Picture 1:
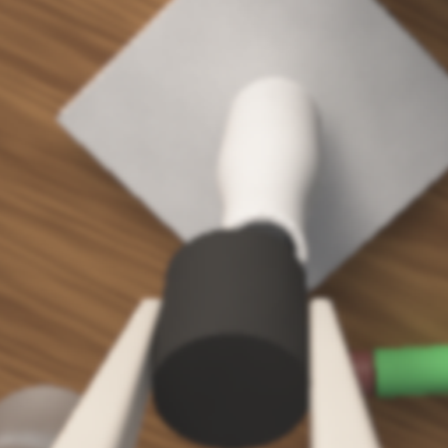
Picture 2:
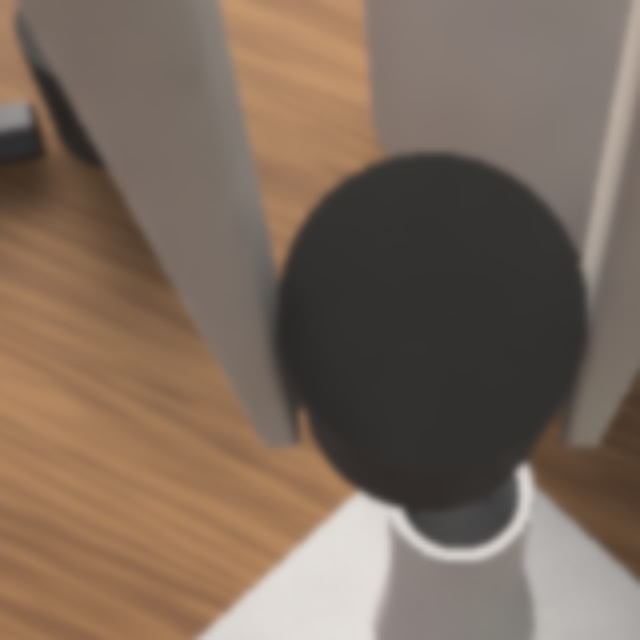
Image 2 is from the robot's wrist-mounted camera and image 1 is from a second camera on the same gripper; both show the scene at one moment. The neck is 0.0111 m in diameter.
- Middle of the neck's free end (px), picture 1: (261, 254)
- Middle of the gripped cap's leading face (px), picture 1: (235, 283)
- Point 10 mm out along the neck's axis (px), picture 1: (258, 287)
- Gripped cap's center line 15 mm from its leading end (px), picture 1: (232, 377)
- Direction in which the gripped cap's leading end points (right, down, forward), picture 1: [-0.01, -0.52, 0.85]
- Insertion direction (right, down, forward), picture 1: [0.02, -0.27, 0.96]
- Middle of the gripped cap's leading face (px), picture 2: (425, 387)
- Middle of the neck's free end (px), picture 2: (460, 493)
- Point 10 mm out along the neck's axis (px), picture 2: (462, 431)
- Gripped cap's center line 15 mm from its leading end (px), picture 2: (432, 325)
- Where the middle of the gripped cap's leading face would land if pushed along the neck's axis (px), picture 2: (427, 472)
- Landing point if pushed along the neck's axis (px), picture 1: (242, 241)
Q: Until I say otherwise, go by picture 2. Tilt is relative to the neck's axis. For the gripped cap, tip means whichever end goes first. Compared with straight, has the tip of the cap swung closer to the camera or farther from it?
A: farther
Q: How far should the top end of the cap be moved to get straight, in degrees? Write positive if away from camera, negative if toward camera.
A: +16°
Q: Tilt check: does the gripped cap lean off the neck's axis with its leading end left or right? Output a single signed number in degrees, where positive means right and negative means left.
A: -2
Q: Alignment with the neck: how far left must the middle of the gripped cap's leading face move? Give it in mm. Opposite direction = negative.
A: -2.5
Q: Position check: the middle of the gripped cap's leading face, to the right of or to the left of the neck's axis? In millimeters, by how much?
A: Left, 2.5 mm
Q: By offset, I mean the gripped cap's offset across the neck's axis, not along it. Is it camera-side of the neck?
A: No.
